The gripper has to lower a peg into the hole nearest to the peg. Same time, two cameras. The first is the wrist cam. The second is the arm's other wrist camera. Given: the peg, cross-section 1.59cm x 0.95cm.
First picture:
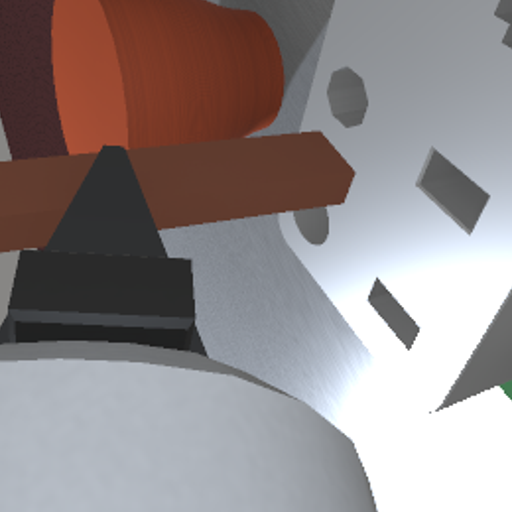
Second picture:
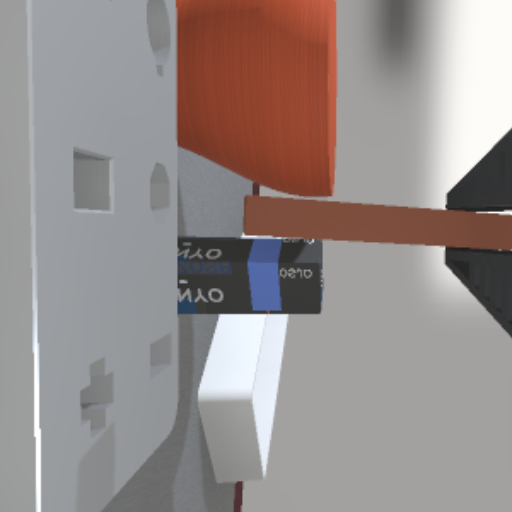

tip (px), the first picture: [333, 166]
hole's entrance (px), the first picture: [450, 189]
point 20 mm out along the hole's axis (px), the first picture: [386, 206]
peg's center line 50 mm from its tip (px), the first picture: [131, 190]
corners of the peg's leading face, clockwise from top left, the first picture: [322, 133], [355, 172], [344, 200], [313, 160]
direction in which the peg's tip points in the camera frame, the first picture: [0.94, -0.08, 0.33]
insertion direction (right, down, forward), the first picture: [0.92, -0.15, 0.37]
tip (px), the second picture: [246, 215]
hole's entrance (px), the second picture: [95, 182]
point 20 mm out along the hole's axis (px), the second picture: [193, 186]
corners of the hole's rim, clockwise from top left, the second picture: [74, 150], [112, 160], [113, 210], [75, 208]
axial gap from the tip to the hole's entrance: 29.4 mm
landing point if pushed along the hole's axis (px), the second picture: [116, 211]
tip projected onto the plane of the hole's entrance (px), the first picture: [428, 144]
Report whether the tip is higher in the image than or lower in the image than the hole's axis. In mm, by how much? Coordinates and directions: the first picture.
higher, 12.0 mm
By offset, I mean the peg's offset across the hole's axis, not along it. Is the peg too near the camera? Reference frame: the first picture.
No
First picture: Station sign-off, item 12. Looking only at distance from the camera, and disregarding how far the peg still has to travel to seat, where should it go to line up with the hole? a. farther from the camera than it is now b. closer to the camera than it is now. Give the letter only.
b
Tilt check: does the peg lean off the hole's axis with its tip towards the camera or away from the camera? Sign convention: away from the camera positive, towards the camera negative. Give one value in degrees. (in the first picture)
-2
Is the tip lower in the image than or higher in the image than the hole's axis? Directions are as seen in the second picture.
lower
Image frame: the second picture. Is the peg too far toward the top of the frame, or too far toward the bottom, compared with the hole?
Too far toward the bottom
